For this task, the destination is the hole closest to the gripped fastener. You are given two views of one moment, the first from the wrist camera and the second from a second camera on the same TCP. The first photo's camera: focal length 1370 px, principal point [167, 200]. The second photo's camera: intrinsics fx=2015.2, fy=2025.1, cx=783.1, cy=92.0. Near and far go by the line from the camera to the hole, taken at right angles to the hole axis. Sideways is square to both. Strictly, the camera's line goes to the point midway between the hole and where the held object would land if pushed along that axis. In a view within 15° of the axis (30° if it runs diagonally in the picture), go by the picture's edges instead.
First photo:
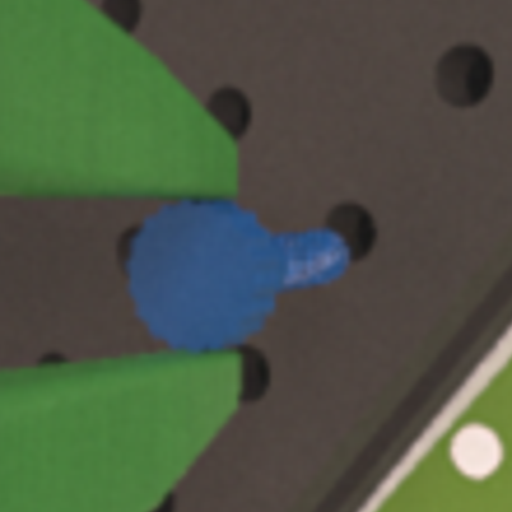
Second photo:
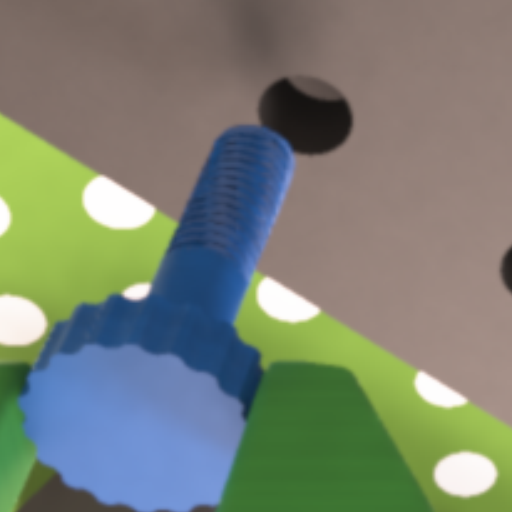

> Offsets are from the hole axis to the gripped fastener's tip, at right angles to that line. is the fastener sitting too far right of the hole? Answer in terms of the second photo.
no

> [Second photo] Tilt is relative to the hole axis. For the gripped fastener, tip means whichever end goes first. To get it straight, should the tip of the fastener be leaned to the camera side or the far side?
Lean it 5° to the far side.

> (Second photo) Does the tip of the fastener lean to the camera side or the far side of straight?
It leans to the camera side, by 5°.

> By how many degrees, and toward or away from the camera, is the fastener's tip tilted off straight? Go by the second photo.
5 degrees, toward the camera.
